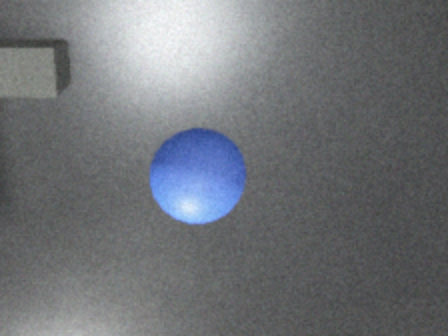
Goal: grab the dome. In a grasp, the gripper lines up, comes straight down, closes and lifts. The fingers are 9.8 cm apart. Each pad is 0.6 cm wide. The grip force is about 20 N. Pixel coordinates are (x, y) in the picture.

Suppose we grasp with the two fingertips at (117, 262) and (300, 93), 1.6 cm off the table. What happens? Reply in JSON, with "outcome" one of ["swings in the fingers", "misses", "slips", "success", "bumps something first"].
{"outcome": "slips"}
